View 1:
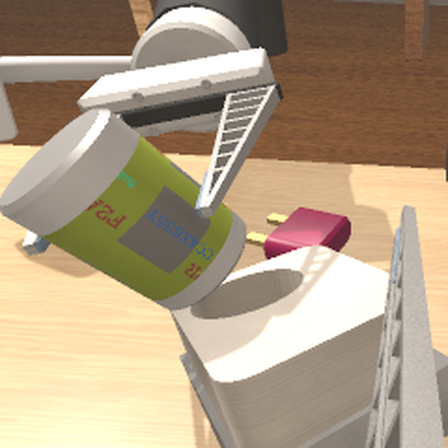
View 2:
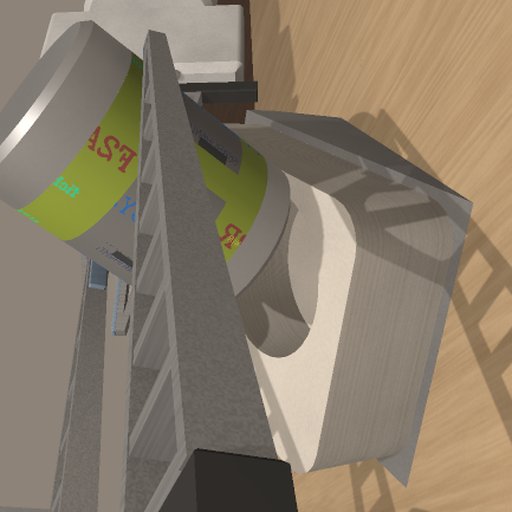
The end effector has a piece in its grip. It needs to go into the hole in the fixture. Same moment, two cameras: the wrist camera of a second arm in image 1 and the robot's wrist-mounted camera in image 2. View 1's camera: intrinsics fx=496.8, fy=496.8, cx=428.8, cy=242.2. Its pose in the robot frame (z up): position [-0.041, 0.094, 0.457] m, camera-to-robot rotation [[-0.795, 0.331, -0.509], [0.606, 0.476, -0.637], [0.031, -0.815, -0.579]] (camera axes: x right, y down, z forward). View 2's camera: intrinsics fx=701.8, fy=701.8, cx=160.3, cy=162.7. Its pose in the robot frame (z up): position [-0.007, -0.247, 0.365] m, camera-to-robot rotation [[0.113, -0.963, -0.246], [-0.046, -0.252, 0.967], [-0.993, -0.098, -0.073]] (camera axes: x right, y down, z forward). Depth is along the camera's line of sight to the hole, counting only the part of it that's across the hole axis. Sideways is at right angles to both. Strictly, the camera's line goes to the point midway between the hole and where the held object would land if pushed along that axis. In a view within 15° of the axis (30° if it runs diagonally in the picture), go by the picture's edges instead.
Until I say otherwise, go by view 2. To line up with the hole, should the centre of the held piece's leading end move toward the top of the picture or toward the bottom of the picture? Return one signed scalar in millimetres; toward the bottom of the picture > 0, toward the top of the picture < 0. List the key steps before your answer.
Leading end at [231, 243], hole at [267, 271]
Gap along the axis ≈ 15.8 mm
Pushed straight in, it lands at [283, 241]
Its miss has a component of 29.1 px toward the top of the picture
Scale that way ≈ 3.8 px/mm
Offset = 29.1 / 3.8 = 7.7 mm
So: 7.7

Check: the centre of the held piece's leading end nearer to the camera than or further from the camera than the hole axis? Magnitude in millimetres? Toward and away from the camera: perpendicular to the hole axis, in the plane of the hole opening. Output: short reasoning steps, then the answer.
View 2: leading end at [231, 243], hole at [267, 271]
View 1: leading end at [206, 263], hole at [248, 291]
Let g be the gap along the axis, d the offset away from view 2's camera, and s the offset downward in view 2
s ≈ -7.7 mm
In view 2 it looks 8.4 mm out along the axis: 0.85 g + 0.53 d + 0.01 s = 8.4
In view 1 it looks 15.9 mm out along the axis: 0.95 g - 0.27 d + 0.19 s = 15.9
Solving: g = 15.7 mm, d = -9.1 mm
So: Nearer, 9.1 mm

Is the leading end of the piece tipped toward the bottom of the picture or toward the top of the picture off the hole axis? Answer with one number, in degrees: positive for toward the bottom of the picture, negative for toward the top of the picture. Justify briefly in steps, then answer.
Leading end at [231, 243]
50 mm back along its center line: [71, 128]
If it were straight, that would be at [34, 252]
The difference has a component of 122.0 px toward the top of the picture
At about 4.4 px/mm, that's 122.0 / 4.4 = 27.7 mm
Its rear end leans asin(27.7 / 50) = 34° that way, so its leading end points toward the bottom of the picture
So: 34
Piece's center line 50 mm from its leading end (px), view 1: [88, 181]
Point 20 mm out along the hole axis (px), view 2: [201, 275]
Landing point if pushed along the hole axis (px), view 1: [219, 298]
